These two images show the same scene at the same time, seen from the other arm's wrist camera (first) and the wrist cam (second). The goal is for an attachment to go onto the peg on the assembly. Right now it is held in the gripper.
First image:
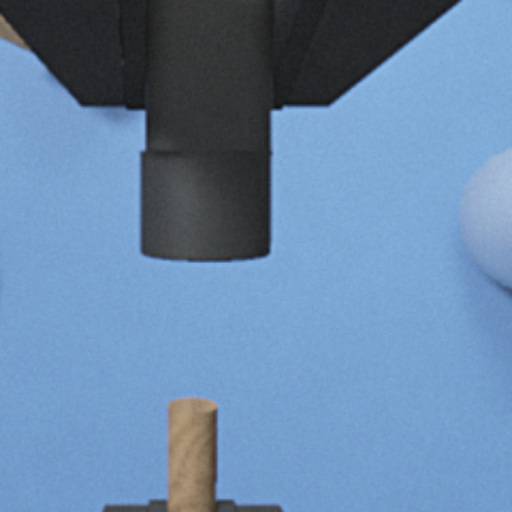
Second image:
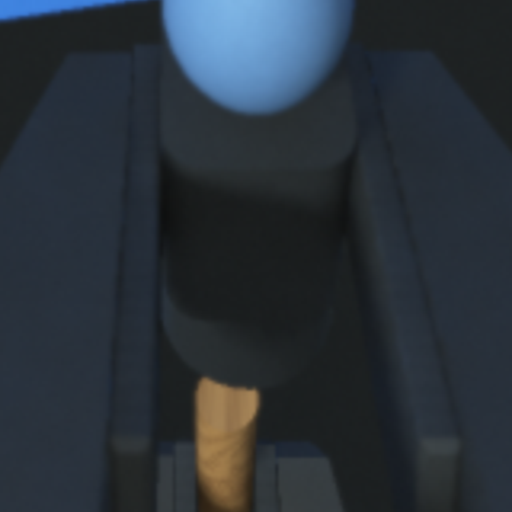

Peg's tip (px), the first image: [192, 405]
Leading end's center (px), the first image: [205, 254]
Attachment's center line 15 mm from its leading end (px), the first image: [205, 128]
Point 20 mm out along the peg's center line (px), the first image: [193, 242]
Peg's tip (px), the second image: [227, 398]
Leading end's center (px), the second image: [245, 298]
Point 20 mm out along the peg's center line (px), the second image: [230, 291]
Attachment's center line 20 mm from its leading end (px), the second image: [250, 170]
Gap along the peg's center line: 18.6 mm
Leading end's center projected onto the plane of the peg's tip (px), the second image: [241, 397]
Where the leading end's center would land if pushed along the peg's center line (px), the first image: [204, 404]
